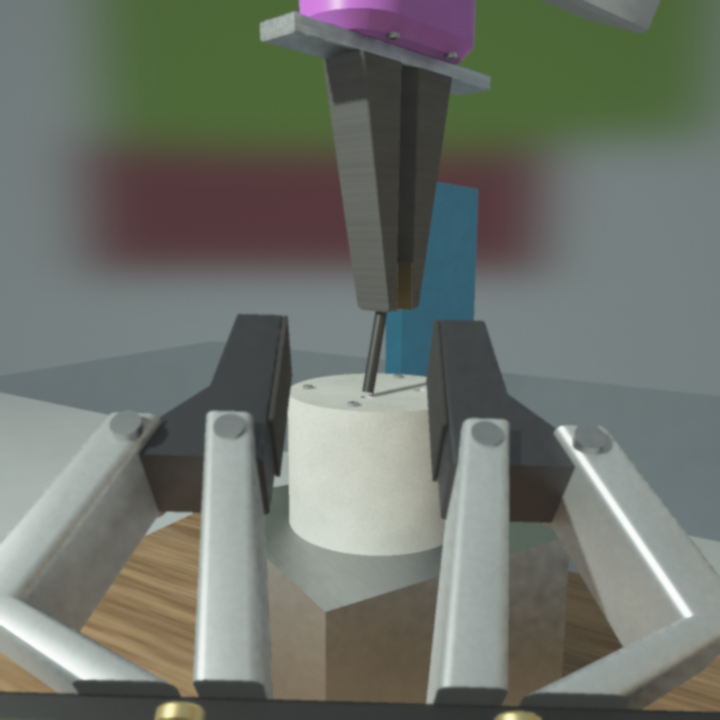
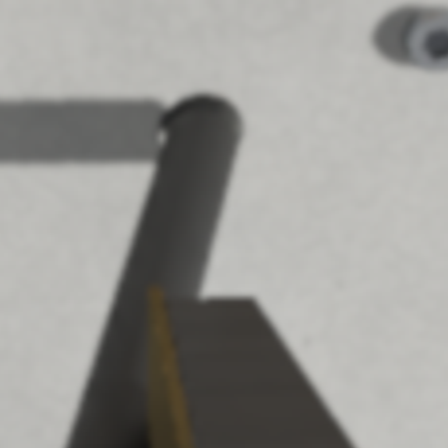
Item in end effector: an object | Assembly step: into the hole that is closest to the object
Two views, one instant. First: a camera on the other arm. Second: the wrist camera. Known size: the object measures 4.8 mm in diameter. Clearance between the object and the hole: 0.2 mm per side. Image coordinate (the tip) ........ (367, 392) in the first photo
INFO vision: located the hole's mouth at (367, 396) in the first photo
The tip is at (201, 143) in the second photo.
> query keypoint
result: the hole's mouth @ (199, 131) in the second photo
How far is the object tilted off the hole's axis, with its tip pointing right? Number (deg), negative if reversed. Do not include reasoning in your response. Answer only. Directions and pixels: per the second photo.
15

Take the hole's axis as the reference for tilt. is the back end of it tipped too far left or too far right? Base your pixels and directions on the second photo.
left

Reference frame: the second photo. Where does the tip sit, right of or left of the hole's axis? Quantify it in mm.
left, 0.1 mm
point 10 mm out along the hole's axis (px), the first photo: (367, 371)
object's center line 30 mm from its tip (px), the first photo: (380, 317)
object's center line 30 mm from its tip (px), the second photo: (124, 410)
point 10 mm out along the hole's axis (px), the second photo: (220, 205)
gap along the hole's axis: 1.7 mm
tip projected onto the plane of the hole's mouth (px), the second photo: (198, 131)
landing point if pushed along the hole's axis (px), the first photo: (367, 396)

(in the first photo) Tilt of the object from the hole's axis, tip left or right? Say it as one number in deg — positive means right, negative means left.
-9

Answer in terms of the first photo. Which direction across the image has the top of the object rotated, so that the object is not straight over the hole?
Right
